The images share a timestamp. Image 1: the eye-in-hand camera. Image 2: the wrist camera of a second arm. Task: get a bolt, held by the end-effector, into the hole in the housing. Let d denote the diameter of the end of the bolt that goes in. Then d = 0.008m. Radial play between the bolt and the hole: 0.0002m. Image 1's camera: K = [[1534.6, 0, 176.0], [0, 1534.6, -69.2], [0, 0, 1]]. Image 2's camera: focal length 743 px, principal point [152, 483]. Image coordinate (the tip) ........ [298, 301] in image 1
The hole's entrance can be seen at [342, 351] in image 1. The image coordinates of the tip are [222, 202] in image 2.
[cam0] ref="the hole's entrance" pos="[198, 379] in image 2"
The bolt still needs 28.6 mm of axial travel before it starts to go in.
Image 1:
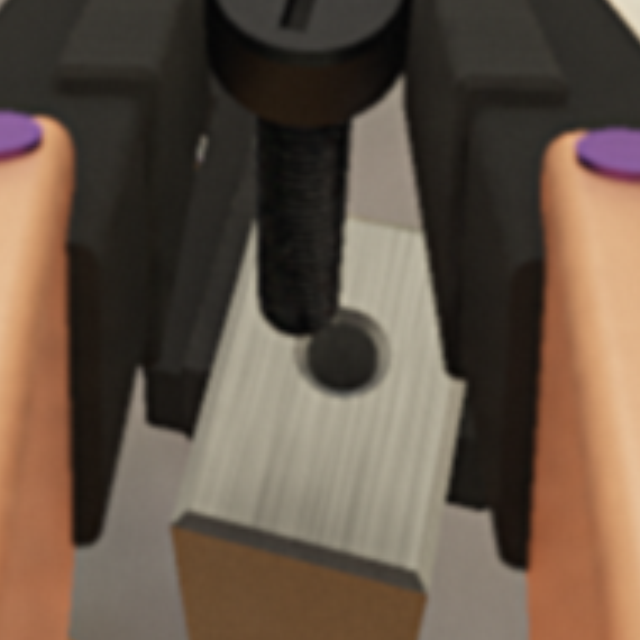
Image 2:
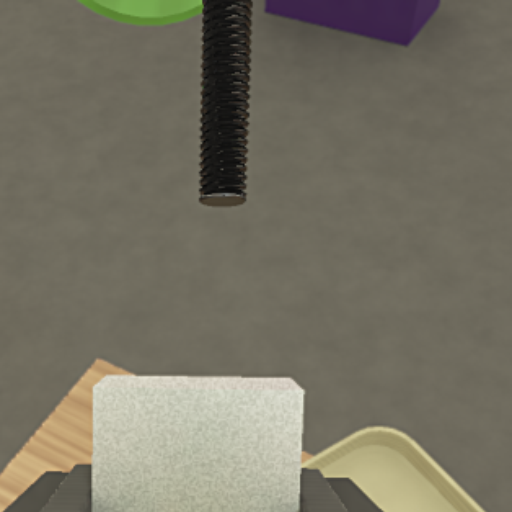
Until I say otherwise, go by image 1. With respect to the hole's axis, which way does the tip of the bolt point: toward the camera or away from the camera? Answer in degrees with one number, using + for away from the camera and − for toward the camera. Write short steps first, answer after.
Tip at [298, 301]
30 mm back along its center line: [303, 122]
If it were straight, that would be at [300, 129]
The difference has a component of 7.1 px away from the camera
At about 10.54 px/mm, that's 7.1 / 10.54 = 0.7 mm
Its back end leans asin(0.7 / 30) = 1° that way, so its tip points toward the camera
So: -1

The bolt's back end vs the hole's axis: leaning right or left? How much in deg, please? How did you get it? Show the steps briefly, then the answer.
Tip at [298, 301]
30 mm back along its center line: [303, 122]
If it were straight, that would be at [300, 129]
The difference has a component of 2.9 px right
At about 12.51 px/mm, that's 2.9 / 12.51 = 0.2 mm
Its back end leans asin(0.2 / 30) = 0° that way
So: 0°

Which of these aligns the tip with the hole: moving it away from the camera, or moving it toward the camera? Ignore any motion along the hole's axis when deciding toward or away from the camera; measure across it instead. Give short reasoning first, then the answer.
Image 1: tip at [298, 301], hole at [342, 351]
Image 2: tip at [222, 202], hole at [198, 379]
Let g be the gap along the axis, d the offset away from image 1's camera, and s the offset to the right in image 1
s ≈ -4.7 mm
In image 1 it looks 4.2 mm out along the axis: 0.42 g + 0.91 d + 0.03 s = 4.2
In image 2 it looks 28.4 mm out along the axis: 1.0 g + 0.02 d = 28.4
Solving: g = 28.6 mm, d = -8.4 mm
So: Away
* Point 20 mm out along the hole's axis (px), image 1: [348, 266]
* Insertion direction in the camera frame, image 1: [0.05, 0.65, 0.76]
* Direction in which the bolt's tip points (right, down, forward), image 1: [0.04, 0.66, 0.75]
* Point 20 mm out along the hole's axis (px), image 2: [201, 245]
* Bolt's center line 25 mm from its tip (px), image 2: [226, 35]
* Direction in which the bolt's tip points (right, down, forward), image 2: [-0.01, 0.99, 0.15]
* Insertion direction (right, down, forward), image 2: [-0.02, 0.99, 0.12]
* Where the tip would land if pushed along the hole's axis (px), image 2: [217, 380]
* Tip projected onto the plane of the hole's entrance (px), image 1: [296, 422]
